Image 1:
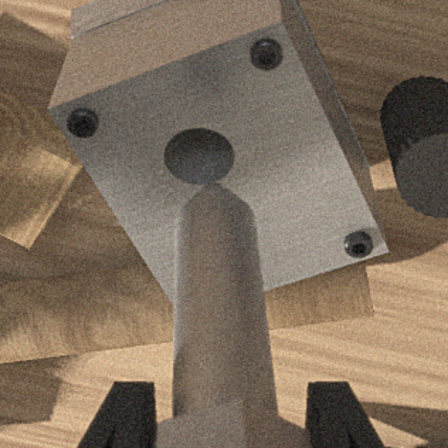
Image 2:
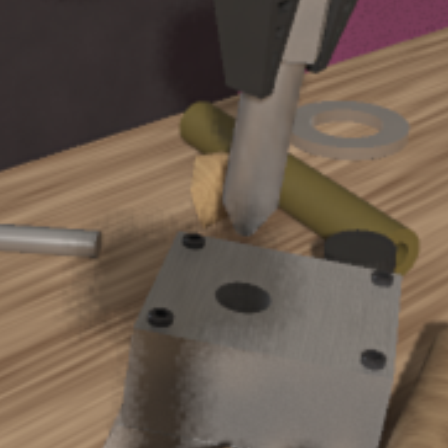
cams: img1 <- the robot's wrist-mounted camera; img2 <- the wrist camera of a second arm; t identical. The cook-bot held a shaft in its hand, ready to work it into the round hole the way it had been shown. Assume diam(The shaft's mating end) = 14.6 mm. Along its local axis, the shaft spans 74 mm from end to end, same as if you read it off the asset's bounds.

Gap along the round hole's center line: 16.3 mm
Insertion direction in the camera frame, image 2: [-0.19, 0.92, 0.35]
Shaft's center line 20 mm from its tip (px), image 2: (257, 162)
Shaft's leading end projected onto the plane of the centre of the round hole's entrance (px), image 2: (234, 285)
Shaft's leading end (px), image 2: (244, 232)
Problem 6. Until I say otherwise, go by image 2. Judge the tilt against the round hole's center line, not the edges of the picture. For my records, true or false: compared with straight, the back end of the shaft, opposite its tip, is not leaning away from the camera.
False
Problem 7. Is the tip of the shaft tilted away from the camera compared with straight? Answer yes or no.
no
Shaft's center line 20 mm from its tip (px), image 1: (217, 272)
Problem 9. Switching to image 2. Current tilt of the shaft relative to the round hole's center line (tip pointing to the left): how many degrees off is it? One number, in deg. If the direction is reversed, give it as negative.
0.7
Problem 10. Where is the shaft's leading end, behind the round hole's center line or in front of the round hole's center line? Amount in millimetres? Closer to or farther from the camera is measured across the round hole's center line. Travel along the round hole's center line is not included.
5.3 mm behind
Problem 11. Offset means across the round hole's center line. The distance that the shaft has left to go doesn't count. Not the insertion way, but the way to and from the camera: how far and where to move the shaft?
5.3 mm closer to the camera
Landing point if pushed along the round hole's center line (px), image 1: (215, 138)
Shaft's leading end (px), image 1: (213, 191)
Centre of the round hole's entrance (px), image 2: (243, 297)
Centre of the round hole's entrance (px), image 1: (199, 156)
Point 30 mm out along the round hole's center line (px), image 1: (192, 266)
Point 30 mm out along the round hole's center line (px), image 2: (261, 196)
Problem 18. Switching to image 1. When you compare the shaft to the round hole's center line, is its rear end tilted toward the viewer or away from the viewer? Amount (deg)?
1.0 degrees toward
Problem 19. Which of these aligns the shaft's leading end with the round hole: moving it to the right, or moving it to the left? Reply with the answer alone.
Left
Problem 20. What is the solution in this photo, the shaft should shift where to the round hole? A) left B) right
A
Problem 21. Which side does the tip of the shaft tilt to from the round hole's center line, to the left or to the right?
Left
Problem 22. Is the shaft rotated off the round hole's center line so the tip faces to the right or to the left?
Left
